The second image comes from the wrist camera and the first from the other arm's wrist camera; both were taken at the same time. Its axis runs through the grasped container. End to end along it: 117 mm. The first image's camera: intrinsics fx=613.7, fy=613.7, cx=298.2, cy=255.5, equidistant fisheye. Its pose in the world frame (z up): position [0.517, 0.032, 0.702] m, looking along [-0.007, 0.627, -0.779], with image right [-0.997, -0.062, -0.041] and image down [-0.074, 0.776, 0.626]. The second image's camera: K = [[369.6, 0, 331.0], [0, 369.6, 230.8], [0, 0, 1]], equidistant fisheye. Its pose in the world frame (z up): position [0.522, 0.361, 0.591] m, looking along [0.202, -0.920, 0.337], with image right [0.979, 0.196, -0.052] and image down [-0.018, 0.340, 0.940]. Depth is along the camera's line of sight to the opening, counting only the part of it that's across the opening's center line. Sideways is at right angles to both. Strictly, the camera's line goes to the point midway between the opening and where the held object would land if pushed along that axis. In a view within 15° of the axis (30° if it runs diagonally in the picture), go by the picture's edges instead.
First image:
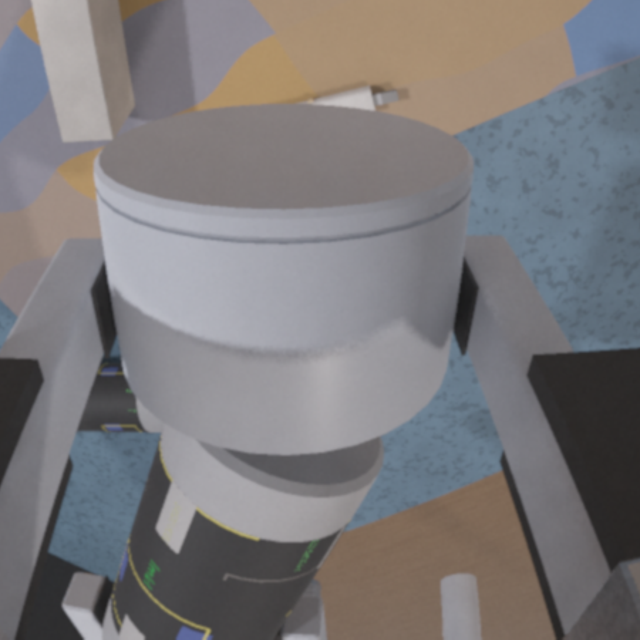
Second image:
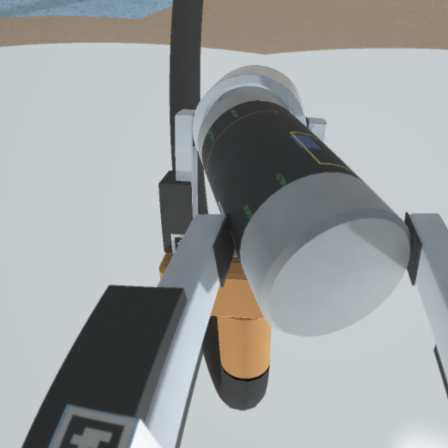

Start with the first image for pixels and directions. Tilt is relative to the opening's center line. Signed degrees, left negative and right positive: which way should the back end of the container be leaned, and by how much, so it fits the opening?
+21°
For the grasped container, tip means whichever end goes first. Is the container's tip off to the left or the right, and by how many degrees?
The right, 21°
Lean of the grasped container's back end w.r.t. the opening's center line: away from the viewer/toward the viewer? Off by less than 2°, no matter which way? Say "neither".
toward
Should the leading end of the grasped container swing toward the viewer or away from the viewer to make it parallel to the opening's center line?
toward
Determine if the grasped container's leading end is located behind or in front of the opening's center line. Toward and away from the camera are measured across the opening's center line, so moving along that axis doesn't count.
behind
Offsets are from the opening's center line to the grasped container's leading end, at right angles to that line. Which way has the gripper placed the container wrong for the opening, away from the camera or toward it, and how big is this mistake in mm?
Away from the camera, 3 mm.
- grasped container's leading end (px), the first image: (286, 411)
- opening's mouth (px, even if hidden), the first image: (285, 342)
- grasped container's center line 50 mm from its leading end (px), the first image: (227, 537)
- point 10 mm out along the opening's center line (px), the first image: (285, 377)
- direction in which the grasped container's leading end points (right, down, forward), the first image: [0.35, -0.87, -0.34]
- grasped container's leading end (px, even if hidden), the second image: (245, 137)
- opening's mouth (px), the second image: (248, 131)
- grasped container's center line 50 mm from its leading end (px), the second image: (273, 180)
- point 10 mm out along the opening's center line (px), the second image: (247, 136)
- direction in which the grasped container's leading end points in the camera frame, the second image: [-0.44, -0.58, 0.68]
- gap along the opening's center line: 23 mm
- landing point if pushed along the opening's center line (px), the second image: (248, 126)
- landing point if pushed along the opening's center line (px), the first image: (285, 334)
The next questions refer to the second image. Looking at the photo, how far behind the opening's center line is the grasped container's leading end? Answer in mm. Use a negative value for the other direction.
-3
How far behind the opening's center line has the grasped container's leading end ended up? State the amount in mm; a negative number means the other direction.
-3
